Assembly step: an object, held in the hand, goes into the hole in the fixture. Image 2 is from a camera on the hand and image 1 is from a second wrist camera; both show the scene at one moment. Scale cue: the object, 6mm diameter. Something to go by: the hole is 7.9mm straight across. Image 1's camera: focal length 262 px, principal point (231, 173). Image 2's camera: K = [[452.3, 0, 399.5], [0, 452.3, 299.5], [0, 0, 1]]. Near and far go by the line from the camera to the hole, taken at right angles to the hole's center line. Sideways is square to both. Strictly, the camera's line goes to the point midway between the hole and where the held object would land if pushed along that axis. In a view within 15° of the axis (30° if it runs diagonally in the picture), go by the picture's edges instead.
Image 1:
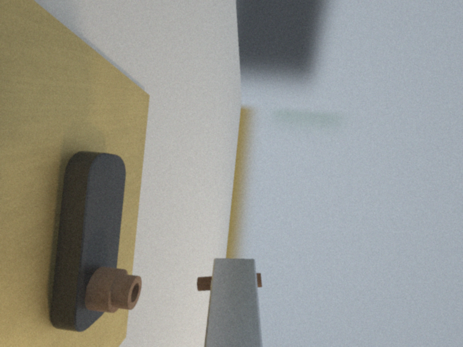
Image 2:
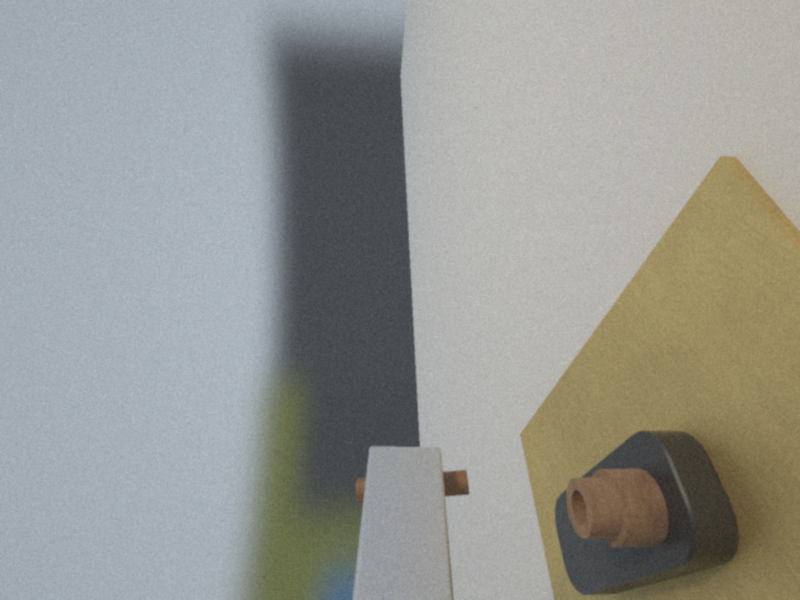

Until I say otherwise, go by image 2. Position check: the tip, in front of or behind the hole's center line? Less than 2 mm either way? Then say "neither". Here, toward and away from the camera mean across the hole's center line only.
behind
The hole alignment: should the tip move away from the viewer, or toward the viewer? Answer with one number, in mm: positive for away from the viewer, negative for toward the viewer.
-5.8
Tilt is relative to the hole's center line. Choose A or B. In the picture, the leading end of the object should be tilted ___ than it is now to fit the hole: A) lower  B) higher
A
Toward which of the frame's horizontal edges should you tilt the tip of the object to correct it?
Toward the bottom edge
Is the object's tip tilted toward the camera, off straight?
Yes.
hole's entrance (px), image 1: (135, 292)
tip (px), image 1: (198, 284)
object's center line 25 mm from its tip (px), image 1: (252, 280)
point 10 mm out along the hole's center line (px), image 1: (157, 295)
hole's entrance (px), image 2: (578, 507)
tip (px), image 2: (467, 482)
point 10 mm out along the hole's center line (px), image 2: (539, 507)
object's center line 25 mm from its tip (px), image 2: (372, 489)
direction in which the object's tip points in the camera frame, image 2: [0.99, -0.10, -0.06]
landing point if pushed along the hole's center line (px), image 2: (565, 481)
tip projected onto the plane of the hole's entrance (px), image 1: (143, 277)
